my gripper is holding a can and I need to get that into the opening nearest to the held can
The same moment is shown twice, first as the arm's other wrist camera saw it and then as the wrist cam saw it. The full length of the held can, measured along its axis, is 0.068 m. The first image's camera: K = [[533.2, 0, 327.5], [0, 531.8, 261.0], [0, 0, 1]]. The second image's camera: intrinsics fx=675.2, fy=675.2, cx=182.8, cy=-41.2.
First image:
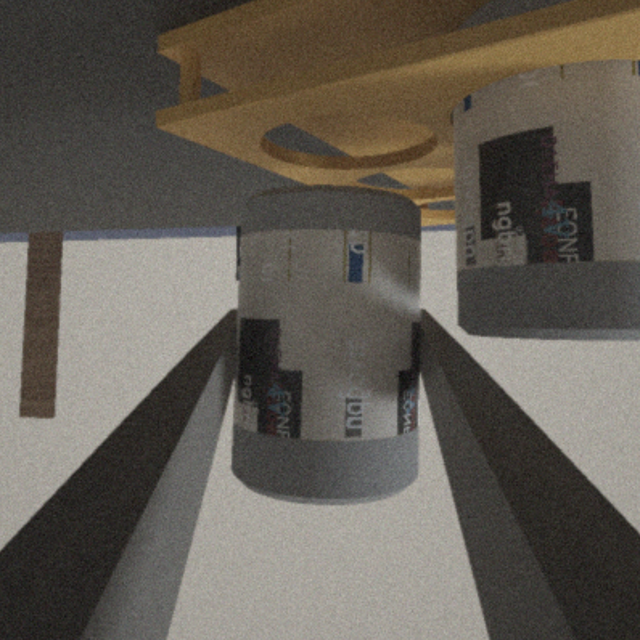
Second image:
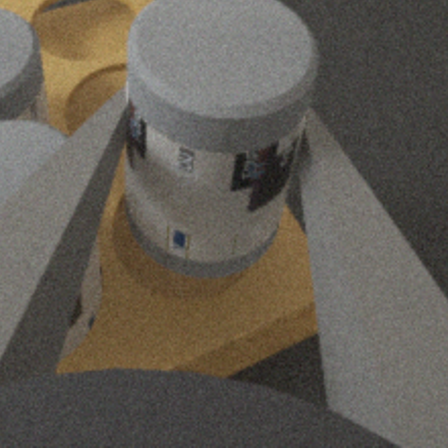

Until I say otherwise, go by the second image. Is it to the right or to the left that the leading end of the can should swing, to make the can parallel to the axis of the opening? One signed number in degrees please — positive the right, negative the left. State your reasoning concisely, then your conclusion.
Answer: Leading end at x=202, y=207
50 mm back along its center line: x=217, y=90
If it were straight, that would be at x=211, y=90
The difference has a component of 5.3 px to the right
At about 3.97 px/mm, that's 5.3 / 3.97 = 1.3 mm
Its tail end leans asin(1.3 / 50) = 1° that way, so its leading end points to the left
So: 1
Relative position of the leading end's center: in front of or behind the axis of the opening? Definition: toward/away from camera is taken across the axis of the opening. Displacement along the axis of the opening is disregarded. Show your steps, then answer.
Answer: The second image: leading end at x=202, y=207, opening at x=186, y=225
The first image: leading end at x=331, y=203, opening at x=348, y=146
Let g be the gap along the axis, d the offset away from the second image's camera, and s the offset to the right in the second image
s ≈ 4.4 mm
In the second image it looks 5.4 mm out along the axis: 0.54 g + 0.84 d - 0.02 s = 5.4
In the first image it looks 14.3 mm out along the axis: 0.95 g + 0.3 d = 14.3
Solving: g = 16.3 mm, d = -3.9 mm
So: in front
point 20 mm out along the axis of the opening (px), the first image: x=348, y=220
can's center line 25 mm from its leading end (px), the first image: x=329, y=300
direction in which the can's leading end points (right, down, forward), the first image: [0.03, -1.00, 0.09]
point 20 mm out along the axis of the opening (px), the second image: x=188, y=187
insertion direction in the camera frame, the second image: [-0.03, 0.81, 0.59]
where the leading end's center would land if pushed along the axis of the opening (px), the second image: x=199, y=238
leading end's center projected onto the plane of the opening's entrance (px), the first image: x=331, y=142
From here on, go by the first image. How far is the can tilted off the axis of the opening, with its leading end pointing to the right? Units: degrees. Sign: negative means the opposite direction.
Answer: 2
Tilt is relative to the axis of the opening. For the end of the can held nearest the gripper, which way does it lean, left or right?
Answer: left
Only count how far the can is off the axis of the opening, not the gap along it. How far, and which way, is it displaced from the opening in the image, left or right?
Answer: 4.4 mm left
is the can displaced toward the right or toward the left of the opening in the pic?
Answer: toward the left
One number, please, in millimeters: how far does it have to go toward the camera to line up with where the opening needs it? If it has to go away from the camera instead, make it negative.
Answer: -3.8 mm
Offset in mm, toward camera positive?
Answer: 3.8 mm
